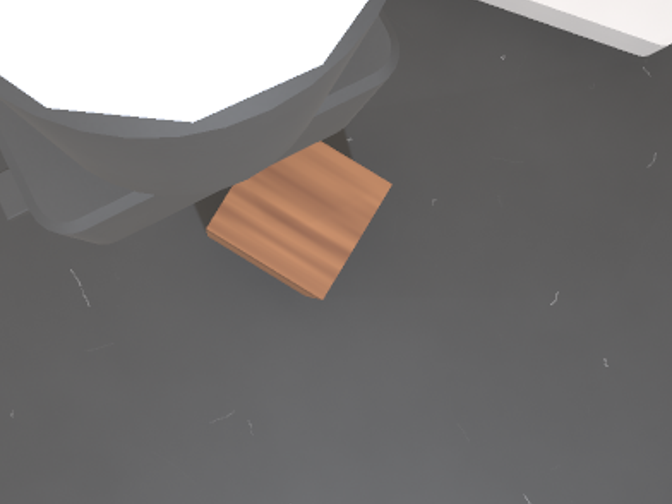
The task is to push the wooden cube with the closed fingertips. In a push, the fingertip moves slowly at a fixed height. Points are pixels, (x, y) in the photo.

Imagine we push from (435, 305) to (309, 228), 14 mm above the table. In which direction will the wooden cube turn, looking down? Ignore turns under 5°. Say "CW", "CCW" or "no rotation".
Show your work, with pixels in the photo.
In the photo, it goes mostly left.
The center of mass is at (291, 212).
The push's line passes through the center of mass.
Pushing left, through the center of mass, slides it with almost no turn.
Answer: no rotation
